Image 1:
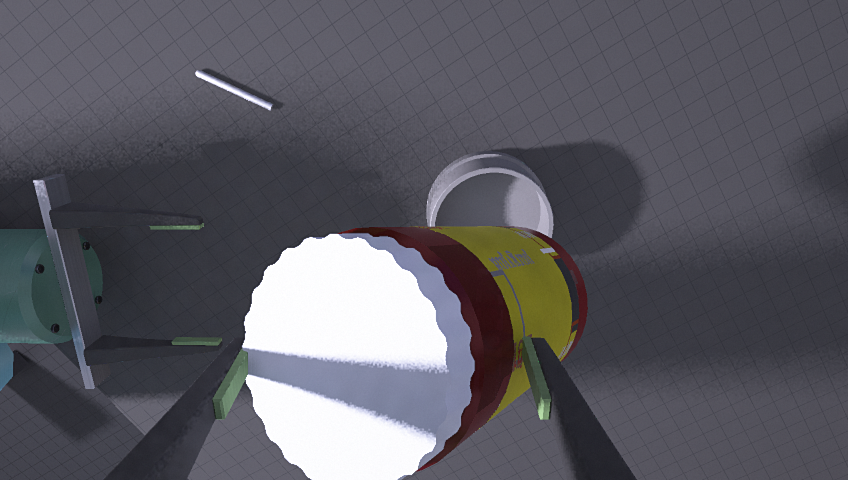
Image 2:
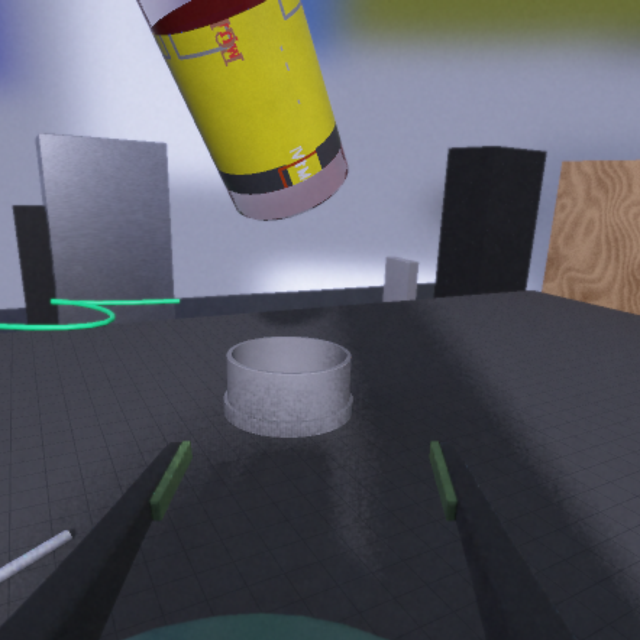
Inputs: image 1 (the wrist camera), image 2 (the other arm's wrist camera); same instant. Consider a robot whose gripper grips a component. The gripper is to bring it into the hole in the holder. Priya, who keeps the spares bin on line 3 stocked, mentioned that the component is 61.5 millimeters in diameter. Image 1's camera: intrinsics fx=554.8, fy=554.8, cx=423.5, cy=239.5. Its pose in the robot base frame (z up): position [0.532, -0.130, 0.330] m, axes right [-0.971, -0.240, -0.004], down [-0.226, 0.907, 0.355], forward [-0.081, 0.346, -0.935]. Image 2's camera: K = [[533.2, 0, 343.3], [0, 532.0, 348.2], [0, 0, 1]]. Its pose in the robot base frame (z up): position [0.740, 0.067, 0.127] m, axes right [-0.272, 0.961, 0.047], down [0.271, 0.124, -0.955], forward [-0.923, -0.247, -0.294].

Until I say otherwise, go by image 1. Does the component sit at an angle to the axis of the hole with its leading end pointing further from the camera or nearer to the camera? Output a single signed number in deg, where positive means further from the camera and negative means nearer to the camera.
27
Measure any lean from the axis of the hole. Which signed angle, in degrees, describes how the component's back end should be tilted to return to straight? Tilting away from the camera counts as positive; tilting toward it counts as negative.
+27°
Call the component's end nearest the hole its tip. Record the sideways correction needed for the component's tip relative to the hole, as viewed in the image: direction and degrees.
Left, 21°
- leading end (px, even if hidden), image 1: [513, 300]
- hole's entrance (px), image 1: [491, 228]
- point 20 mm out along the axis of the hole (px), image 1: [495, 240]
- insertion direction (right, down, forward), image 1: [0.00, -0.36, 0.93]
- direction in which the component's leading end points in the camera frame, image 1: [0.48, -0.02, 0.88]
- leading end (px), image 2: [291, 187]
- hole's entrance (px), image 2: [289, 353]
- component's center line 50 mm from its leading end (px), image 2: [254, 89]
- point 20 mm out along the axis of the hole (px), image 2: [290, 318]
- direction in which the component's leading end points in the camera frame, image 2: [0.27, 0.67, 0.70]
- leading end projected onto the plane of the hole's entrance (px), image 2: [288, 353]
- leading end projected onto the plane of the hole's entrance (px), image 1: [489, 227]
